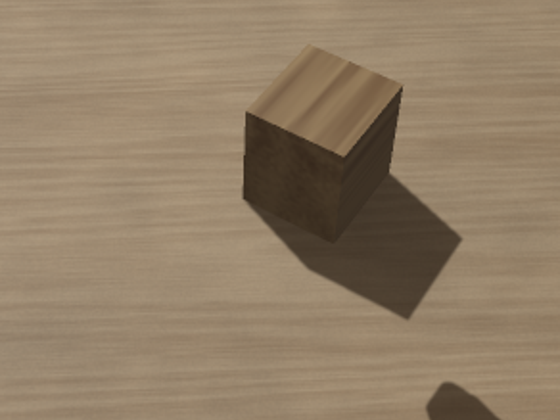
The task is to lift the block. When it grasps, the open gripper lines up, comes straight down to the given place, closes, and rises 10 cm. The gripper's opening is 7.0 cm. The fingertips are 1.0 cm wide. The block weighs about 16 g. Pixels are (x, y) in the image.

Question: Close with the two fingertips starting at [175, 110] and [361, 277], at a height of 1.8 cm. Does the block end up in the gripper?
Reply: No.
